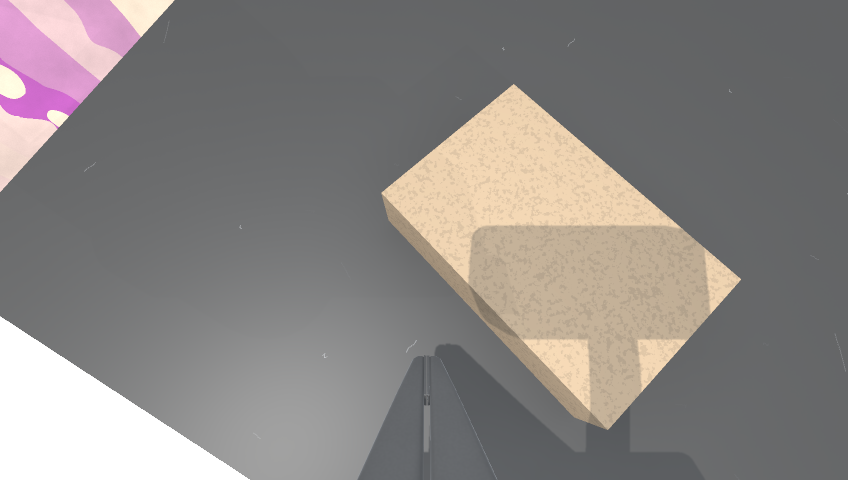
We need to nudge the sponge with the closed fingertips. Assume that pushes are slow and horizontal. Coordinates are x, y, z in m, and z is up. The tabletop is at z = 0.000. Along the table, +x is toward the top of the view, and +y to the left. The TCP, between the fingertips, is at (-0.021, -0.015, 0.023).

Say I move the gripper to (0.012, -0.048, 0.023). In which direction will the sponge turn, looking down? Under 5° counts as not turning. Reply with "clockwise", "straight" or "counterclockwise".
straight

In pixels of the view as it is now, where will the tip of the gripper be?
(518, 265)

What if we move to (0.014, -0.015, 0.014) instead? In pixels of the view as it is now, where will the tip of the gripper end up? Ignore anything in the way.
(426, 264)

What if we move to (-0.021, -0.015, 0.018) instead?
(426, 360)

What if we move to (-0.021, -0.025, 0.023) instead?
(457, 360)

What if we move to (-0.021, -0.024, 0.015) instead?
(452, 360)

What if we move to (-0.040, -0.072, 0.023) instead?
(604, 421)

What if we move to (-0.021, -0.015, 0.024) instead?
(426, 360)

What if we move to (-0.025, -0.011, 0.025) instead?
(416, 372)
